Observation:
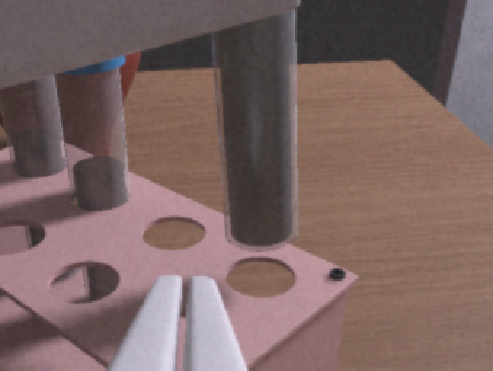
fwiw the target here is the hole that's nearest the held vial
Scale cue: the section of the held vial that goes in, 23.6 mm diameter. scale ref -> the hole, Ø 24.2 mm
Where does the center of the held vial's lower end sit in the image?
(261, 236)

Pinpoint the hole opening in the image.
(260, 276)

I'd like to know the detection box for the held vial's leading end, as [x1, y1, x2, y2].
[229, 222, 294, 251]

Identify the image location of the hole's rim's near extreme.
(259, 297)

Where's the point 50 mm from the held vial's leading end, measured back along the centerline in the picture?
(255, 82)

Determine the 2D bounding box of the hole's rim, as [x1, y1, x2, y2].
[225, 256, 296, 297]

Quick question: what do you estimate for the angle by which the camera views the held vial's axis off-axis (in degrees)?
63.2°

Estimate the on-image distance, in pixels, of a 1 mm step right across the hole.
2.9

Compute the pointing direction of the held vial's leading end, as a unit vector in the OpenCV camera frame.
[0.06, 0.87, 0.49]

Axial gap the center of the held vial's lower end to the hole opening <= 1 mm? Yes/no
No

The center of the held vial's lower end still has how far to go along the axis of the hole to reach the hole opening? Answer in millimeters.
16.0 mm

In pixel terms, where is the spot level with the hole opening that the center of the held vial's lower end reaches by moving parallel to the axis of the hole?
(260, 275)

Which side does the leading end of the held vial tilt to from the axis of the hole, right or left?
Right

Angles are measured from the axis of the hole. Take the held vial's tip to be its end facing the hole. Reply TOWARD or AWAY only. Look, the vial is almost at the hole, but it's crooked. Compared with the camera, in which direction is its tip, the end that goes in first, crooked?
TOWARD

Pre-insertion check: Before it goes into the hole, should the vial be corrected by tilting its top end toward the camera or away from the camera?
Its top end should be tilted 5.1° toward the camera.
